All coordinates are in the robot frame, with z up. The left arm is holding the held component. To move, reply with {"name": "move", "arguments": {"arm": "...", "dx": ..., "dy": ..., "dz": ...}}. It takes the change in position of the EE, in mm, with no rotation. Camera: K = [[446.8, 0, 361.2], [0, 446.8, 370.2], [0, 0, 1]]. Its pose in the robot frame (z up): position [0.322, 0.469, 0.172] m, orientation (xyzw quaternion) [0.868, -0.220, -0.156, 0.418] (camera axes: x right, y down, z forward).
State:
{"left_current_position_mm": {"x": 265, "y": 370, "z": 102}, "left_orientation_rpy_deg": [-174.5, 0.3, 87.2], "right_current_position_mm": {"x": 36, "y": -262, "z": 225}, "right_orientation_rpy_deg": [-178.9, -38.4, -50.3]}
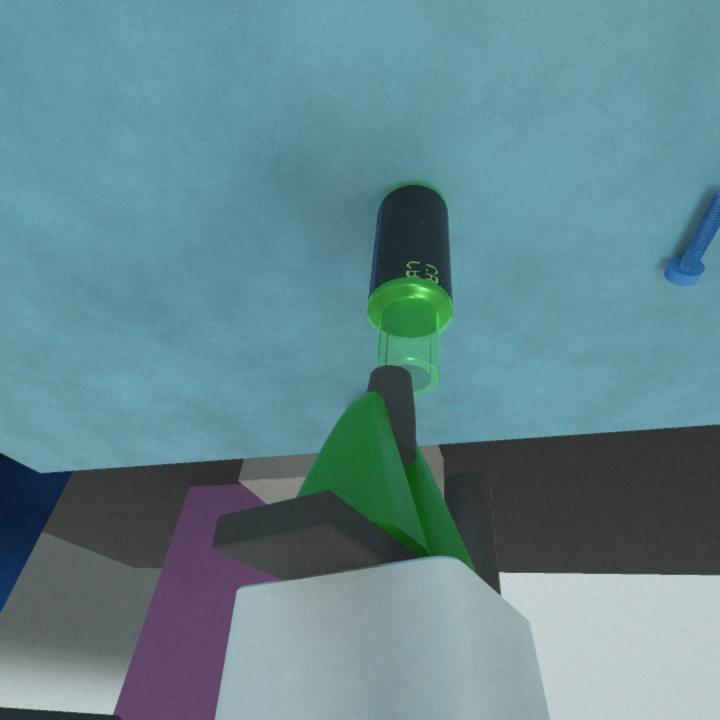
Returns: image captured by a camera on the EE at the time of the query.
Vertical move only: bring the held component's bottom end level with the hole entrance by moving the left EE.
{"name": "move", "arguments": {"arm": "left", "dx": 0, "dy": 0, "dz": -9}}
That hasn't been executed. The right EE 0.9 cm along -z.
{"name": "move", "arguments": {"arm": "right", "dx": 0, "dy": 0, "dz": -9}}
